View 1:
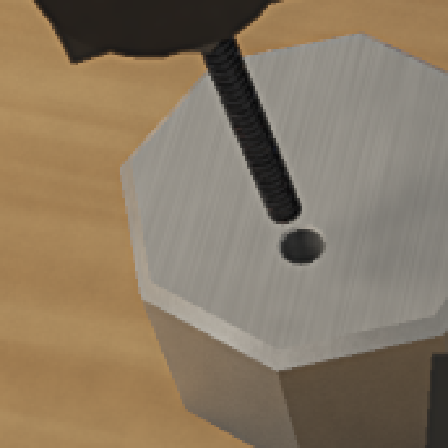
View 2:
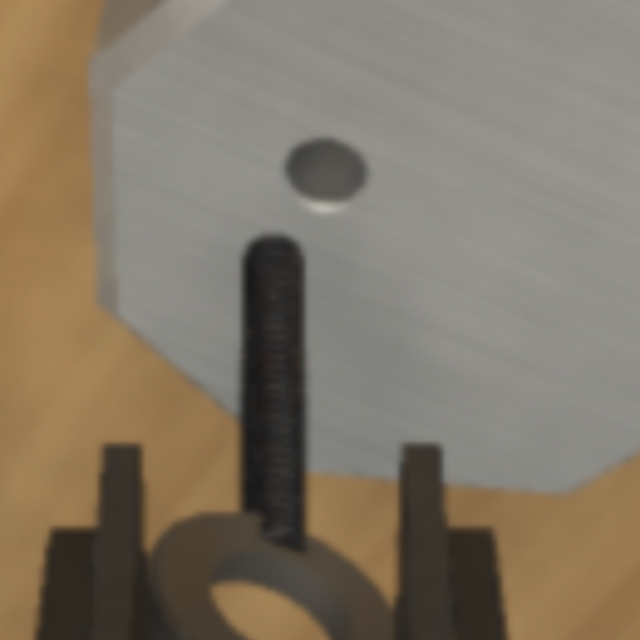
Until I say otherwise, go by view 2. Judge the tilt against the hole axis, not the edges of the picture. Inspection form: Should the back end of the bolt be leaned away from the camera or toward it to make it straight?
The back end should be leaned 7° away from the camera.
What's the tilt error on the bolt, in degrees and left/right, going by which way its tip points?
5° left
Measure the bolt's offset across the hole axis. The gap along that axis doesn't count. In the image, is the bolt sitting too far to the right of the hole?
No
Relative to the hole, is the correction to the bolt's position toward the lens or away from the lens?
Away from the lens
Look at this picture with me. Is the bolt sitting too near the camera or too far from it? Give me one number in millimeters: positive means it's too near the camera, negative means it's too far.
+0.8 mm
